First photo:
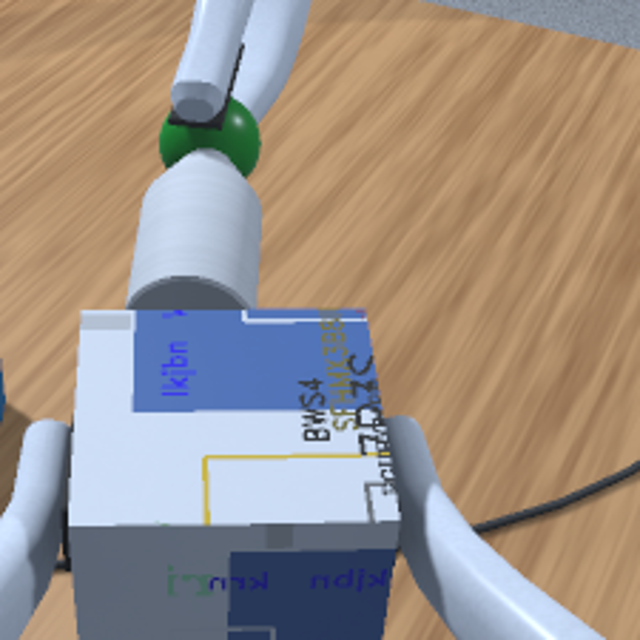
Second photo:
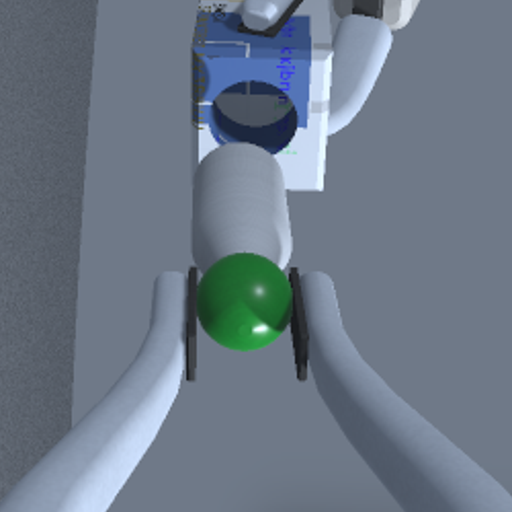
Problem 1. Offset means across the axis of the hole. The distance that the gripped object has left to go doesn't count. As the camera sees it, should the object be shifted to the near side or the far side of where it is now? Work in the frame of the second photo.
the near side
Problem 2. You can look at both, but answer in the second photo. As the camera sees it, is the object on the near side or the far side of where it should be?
the far side
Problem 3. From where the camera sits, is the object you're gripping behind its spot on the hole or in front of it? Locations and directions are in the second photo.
Behind
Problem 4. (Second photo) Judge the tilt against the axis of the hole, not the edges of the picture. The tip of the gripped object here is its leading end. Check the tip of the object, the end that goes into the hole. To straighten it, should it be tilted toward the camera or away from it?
Toward the camera
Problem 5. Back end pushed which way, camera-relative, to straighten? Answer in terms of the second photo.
Away from the camera.
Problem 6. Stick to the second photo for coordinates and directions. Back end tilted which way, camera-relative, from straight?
Toward the camera.
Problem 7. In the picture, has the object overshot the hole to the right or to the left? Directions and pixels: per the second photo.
It has overshot to the left.
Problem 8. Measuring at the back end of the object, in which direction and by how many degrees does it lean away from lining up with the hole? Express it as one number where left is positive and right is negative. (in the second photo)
-3.3°
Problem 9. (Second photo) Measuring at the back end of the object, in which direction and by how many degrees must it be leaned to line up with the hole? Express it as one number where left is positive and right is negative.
+3.3°
